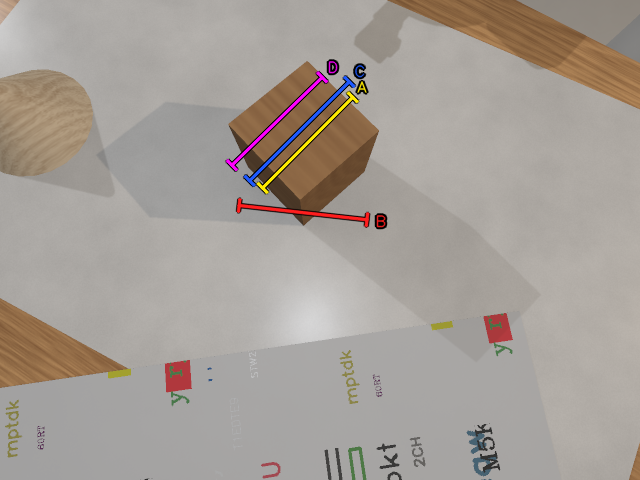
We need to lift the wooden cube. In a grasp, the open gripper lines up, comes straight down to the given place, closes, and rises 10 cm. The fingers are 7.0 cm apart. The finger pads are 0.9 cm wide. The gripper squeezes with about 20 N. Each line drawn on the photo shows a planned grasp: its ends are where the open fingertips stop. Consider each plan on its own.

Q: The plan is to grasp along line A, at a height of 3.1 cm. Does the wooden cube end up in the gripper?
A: Yes

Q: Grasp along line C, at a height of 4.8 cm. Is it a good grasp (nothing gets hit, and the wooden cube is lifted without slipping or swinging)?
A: Yes.
